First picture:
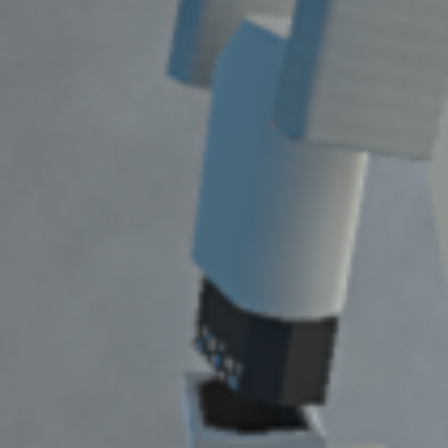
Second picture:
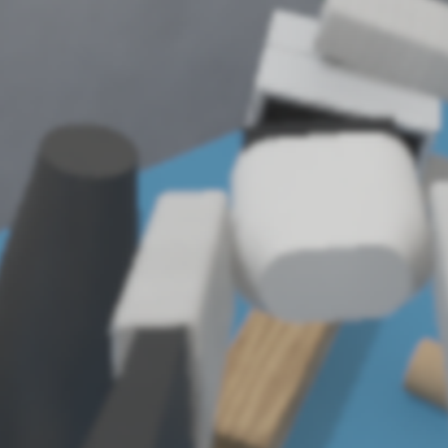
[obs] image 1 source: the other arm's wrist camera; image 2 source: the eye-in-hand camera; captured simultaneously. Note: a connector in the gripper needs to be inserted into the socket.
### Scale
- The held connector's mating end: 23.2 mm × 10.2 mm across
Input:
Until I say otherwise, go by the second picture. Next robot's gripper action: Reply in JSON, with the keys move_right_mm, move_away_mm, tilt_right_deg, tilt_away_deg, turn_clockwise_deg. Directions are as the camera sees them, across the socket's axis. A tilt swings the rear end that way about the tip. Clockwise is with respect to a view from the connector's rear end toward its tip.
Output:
{"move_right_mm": 2.4, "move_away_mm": 1.0, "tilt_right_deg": -6, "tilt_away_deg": 9, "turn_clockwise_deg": 17}
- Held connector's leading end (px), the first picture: (251, 370)
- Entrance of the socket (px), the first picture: (248, 400)
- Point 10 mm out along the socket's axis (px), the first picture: (244, 324)
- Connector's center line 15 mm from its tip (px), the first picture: (267, 259)
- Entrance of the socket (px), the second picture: (336, 148)
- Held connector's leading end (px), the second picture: (319, 151)
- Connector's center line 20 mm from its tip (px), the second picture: (326, 205)
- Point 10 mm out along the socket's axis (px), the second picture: (331, 182)
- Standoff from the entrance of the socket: 3.1 mm
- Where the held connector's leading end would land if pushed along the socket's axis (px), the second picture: (321, 140)
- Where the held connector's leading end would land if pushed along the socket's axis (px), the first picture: (252, 394)
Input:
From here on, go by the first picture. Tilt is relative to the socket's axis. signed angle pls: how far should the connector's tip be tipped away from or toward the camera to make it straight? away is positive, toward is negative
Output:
-4°
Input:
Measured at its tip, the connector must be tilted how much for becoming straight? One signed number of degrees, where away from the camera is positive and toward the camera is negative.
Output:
-4°
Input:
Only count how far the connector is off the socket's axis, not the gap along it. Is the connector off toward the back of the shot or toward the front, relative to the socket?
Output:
Toward the back
